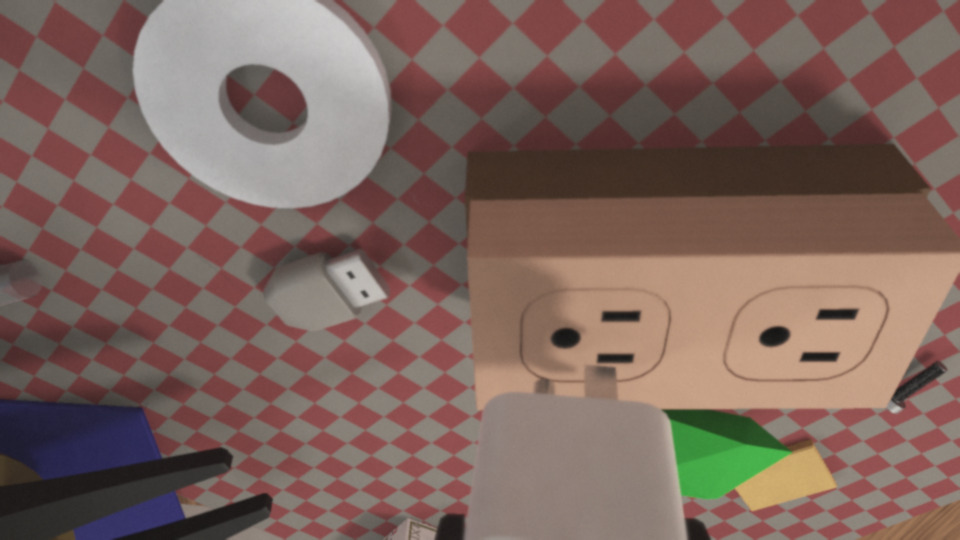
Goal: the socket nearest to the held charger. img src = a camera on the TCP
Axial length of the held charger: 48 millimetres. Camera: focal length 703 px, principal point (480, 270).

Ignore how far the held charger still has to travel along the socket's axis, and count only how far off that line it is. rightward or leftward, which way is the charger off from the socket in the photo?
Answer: leftward
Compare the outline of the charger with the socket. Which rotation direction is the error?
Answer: Clockwise
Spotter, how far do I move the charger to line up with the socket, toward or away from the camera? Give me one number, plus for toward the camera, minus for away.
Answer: +6.8 mm
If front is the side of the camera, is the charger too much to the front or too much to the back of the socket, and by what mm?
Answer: Too much to the back, 6.8 mm.
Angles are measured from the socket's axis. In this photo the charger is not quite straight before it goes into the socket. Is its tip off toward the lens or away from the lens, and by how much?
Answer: Away from the lens, 6°
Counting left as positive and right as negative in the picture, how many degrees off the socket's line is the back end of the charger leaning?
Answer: 4°
